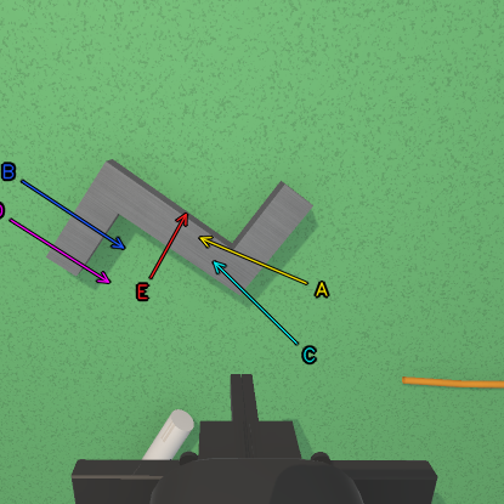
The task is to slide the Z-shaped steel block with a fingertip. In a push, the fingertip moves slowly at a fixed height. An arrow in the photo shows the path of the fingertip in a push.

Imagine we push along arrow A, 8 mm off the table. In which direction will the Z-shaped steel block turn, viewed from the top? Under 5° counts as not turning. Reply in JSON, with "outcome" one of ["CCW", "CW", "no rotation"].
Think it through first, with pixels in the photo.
The push goes from (306, 283) to (200, 238).
In the photo, it goes mostly left.
The center of mass is at (177, 228).
The push's line passes through the center of mass.
Pushing left, through the center of mass, slides it with almost no turn.
Answer: {"outcome": "no rotation"}
